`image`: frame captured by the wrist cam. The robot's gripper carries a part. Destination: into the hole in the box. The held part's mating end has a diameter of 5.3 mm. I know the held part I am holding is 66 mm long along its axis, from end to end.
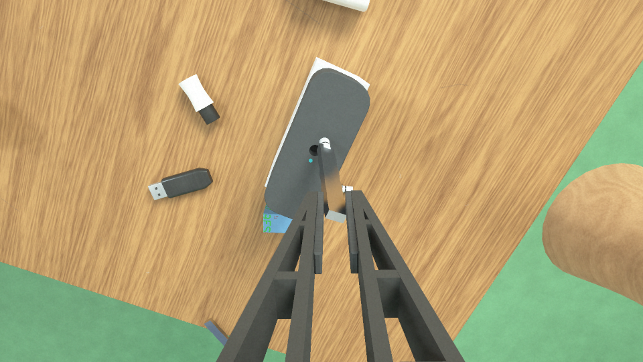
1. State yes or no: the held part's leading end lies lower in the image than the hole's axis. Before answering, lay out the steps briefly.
Tip at (324, 142), hole at (315, 150)
Gap along the axis ≈ 3.6 mm
Pushed straight in, it lands at (324, 140)
Its miss has a component of 9.8 px toward the top of the picture
Scale that way ≈ 1.89 px/mm
Offset = 9.8 / 1.89 = 5.2 mm
Answer: No

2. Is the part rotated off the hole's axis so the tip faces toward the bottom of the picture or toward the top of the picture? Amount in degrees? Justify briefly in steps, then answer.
Tip at (324, 142)
50 mm back along its center line: (332, 193)
If it were straight, that would be at (327, 174)
The difference has a component of 20.6 px toward the bottom of the picture
At about 2.44 px/mm, that's 20.6 / 2.44 = 8.4 mm
Its rear end leans asin(8.4 / 50) = 10° that way, so its tip points toward the top of the picture
Answer: 10° up

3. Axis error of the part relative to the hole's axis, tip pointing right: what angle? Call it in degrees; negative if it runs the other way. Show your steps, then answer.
Tip at (324, 142)
50 mm back along its center line: (332, 193)
If it were straight, that would be at (327, 174)
The difference has a component of 5.1 px right
At about 2.59 px/mm, that's 5.1 / 2.59 = 2.0 mm
Its rear end leans asin(2.0 / 50) = 2° that way, so its tip points left
Answer: -2
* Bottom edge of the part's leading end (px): (324, 147)
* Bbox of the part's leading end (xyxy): [319, 137, 329, 147]
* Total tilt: 10°
